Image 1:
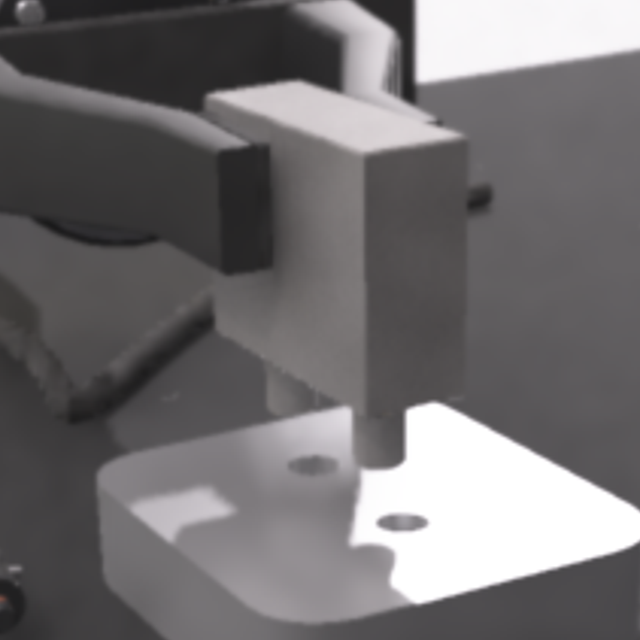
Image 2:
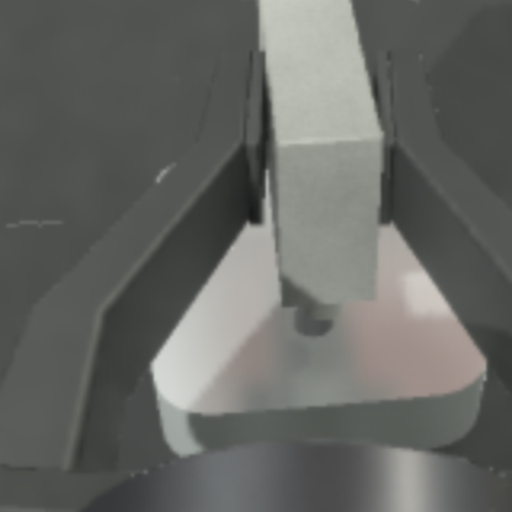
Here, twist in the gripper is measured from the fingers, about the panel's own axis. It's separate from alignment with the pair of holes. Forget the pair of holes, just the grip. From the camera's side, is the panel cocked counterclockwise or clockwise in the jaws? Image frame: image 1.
counterclockwise

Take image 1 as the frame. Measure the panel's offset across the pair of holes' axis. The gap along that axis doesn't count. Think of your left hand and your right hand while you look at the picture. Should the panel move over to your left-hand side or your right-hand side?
It should move over to the right-hand side.

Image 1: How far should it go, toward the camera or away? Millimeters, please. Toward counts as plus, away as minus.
+2.7 mm

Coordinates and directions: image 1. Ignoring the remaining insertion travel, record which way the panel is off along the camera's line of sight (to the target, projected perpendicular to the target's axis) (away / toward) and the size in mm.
Away, 2.7 mm
